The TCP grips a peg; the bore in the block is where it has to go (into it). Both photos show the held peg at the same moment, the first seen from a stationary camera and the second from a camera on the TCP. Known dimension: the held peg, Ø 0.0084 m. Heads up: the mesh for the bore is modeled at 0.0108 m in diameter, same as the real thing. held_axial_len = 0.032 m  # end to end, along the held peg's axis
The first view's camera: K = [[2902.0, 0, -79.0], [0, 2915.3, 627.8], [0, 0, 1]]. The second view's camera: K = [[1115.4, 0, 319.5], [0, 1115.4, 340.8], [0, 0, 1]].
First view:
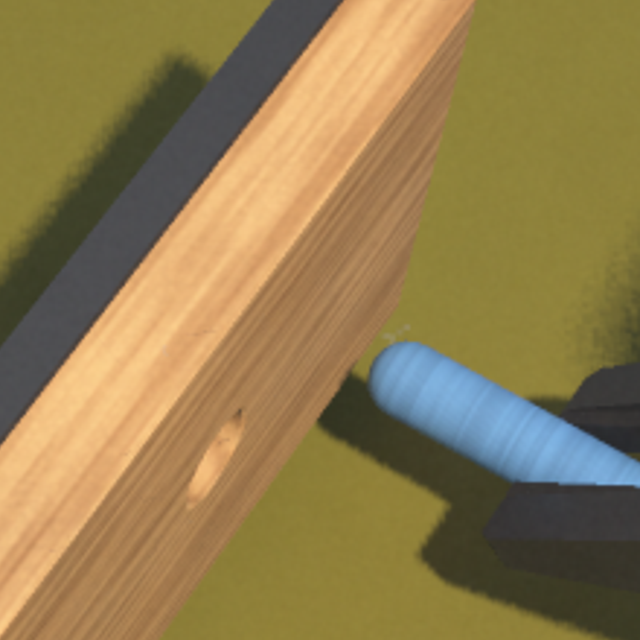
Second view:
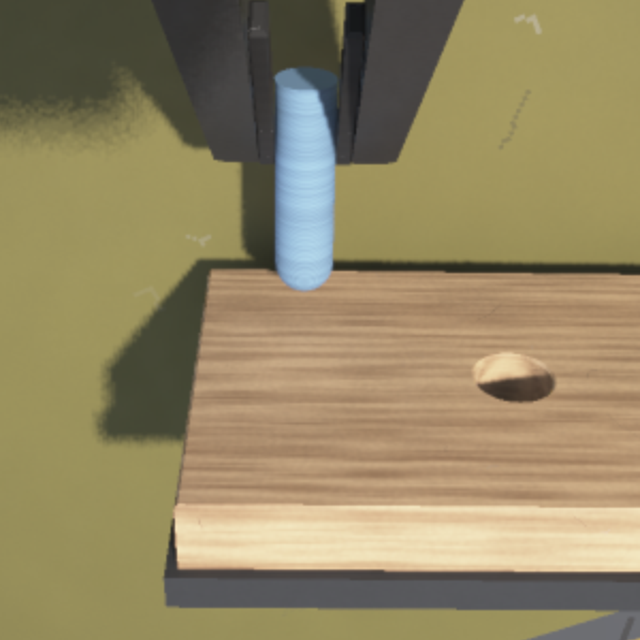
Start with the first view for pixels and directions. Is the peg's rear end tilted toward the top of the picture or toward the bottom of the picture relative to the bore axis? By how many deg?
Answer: 0.0°

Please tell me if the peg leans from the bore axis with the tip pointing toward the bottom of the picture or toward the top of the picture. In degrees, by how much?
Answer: 0.0°

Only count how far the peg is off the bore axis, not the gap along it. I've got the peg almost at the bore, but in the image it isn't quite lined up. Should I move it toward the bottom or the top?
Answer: bottom

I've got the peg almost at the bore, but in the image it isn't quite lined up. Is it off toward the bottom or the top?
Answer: top

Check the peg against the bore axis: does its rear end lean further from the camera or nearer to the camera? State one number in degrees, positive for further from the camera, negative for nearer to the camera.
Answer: 0.0

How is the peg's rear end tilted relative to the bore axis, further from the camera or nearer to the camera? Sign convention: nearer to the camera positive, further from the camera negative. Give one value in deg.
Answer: 0.0

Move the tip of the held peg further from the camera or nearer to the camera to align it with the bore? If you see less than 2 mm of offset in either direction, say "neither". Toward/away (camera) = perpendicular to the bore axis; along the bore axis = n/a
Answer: Nearer

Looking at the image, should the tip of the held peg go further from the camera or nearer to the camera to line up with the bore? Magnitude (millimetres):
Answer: Nearer, 29.7 mm
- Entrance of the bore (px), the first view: (216, 458)
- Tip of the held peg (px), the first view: (373, 361)
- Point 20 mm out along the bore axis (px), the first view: (391, 558)
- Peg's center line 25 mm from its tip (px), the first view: (578, 475)
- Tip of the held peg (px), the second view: (303, 286)
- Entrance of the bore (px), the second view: (513, 377)
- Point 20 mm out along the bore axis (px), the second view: (531, 251)
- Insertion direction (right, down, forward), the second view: [-0.02, 0.83, 0.56]
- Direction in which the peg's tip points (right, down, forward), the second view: [-0.02, 0.83, 0.56]
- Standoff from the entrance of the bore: 3.7 mm
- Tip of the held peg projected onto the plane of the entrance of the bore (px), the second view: (303, 307)
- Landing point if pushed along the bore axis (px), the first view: (344, 345)

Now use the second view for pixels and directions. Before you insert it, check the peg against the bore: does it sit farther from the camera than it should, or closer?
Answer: Farther
